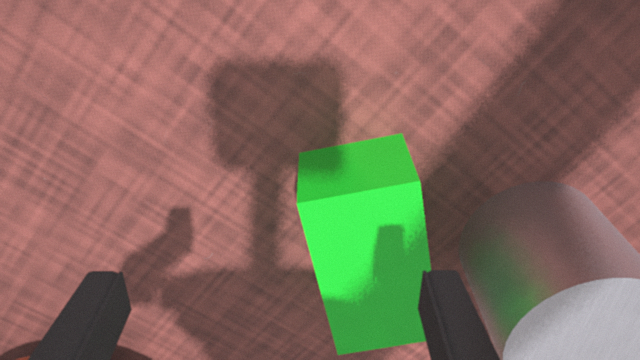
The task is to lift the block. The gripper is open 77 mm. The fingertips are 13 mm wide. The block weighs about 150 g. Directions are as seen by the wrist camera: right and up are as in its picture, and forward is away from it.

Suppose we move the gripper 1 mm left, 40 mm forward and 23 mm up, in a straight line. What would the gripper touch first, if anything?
Nothing
